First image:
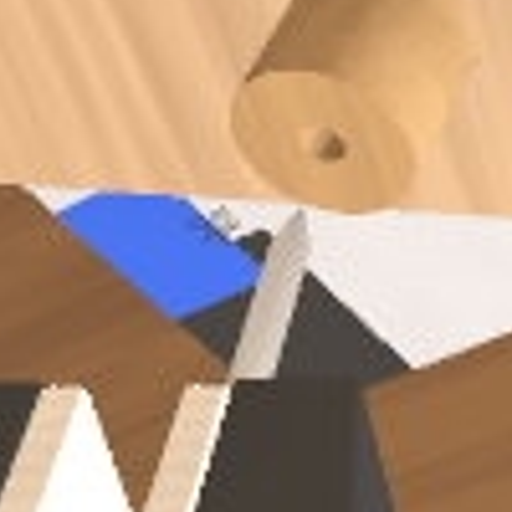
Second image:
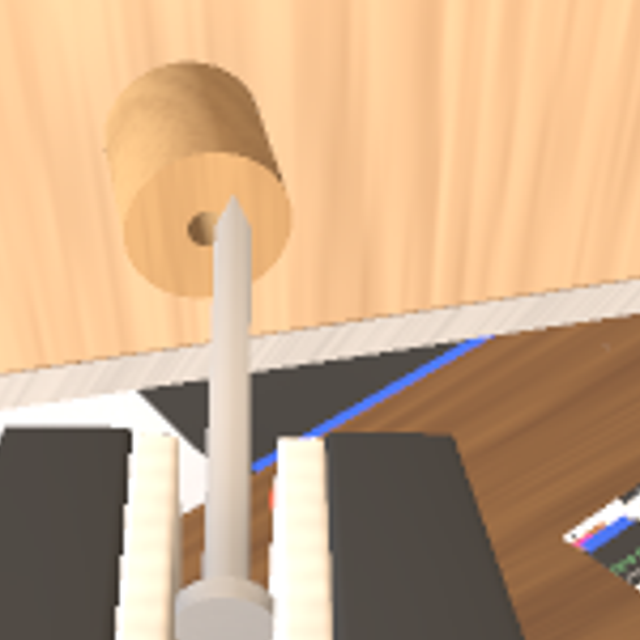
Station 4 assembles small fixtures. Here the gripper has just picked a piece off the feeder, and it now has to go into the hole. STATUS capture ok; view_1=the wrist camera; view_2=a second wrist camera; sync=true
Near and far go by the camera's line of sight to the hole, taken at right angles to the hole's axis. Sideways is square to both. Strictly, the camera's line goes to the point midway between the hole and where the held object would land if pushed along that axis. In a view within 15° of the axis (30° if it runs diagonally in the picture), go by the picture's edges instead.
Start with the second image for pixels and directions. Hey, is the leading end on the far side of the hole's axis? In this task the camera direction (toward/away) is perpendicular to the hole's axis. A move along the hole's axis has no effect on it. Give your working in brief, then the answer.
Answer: The second image: leading end at [233, 198], hole at [208, 229]
The first image: leading end at [302, 208], hole at [322, 144]
Let g be the gap along the axis, d the offset away from the second image's camera, and s the offset to the right in the second image
s ≈ 1.7 mm
In the second image it looks -1.1 mm out along the axis: 0.58 g + 0.81 d - 0.02 s = -1.1
In the first image it looks 3.2 mm out along the axis: 0.76 g - 0.46 d + 0.46 s = 3.2
Solving: g = 1.7 mm, d = -2.5 mm
=> No
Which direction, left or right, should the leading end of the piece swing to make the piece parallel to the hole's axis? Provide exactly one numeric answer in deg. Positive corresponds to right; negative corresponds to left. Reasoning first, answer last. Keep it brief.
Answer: Leading end at [233, 198]
20 mm back along its center line: [227, 482]
If it were straight, that would be at [314, 465]
The difference has a component of 88.2 px left
At about 23.62 px/mm, that's 88.2 / 23.62 = 3.7 mm
Its tail end leans asin(3.7 / 20) = 11° that way, so its leading end points right
=> -11
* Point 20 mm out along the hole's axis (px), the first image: [150, 459]
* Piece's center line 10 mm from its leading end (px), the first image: [257, 354]
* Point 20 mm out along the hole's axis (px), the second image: [279, 488]
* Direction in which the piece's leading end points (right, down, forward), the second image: [0.02, -0.79, 0.62]
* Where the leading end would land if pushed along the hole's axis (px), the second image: [228, 180]
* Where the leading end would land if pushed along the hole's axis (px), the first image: [314, 185]
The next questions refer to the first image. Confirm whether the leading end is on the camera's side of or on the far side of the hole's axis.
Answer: Far side
